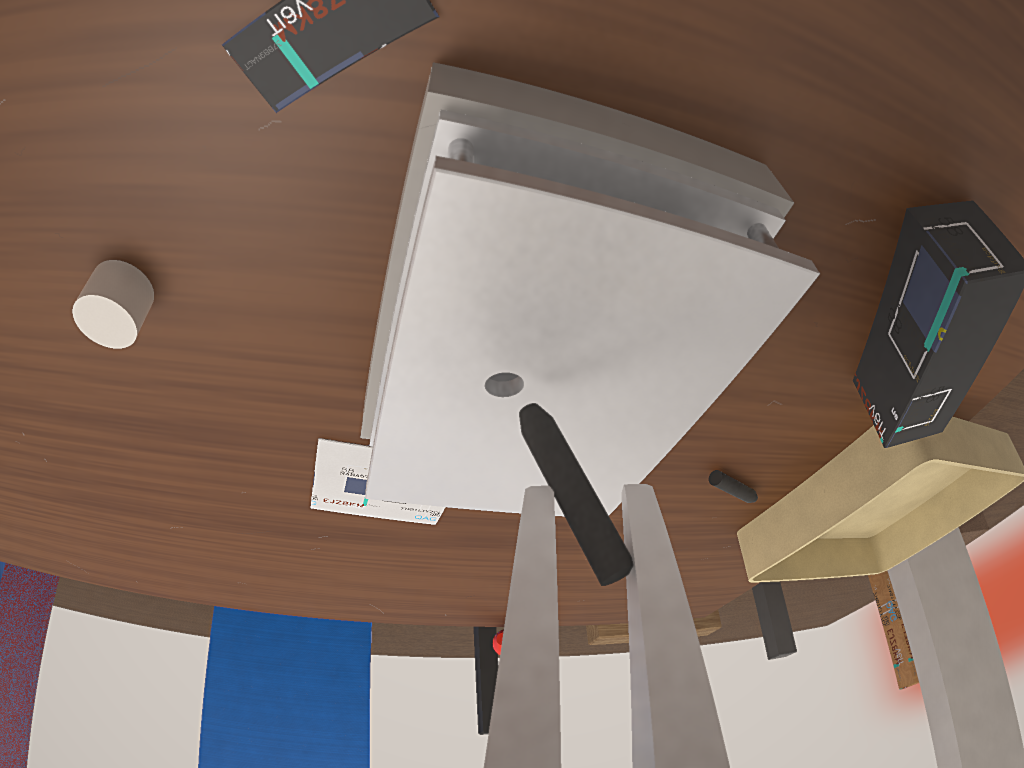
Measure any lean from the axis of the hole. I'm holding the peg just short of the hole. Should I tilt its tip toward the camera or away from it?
Away from the camera.
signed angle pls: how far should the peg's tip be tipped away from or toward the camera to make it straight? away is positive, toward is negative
+3°
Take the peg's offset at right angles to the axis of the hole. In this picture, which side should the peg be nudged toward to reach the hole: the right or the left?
It should be nudged toward the left.
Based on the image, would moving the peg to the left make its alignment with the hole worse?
No
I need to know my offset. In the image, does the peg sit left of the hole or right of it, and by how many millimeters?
Right of it, 5.0 mm
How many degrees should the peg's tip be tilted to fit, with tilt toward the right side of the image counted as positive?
20°
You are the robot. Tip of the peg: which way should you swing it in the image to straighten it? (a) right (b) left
a
